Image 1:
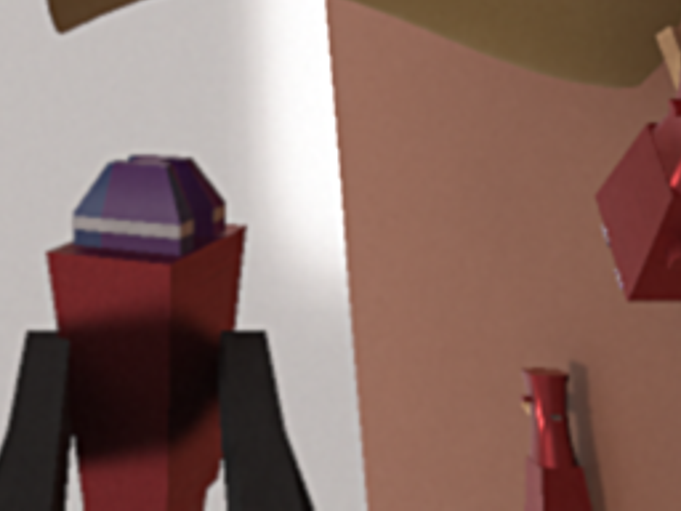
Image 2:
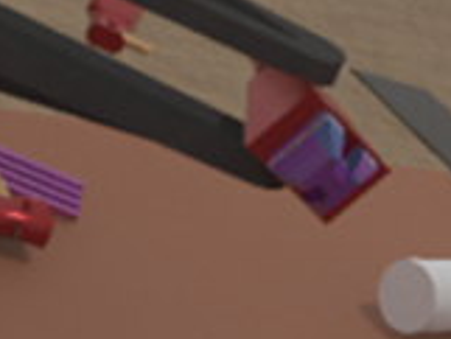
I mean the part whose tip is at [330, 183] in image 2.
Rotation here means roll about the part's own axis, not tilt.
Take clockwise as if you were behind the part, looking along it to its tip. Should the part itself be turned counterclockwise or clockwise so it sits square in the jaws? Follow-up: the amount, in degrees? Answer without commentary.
Clockwise, 26 degrees
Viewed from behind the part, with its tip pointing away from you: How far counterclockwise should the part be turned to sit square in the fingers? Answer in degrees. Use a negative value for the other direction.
-26
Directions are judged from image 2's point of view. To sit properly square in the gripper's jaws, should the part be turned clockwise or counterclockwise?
Counterclockwise
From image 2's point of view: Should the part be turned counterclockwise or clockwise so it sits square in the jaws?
Counterclockwise
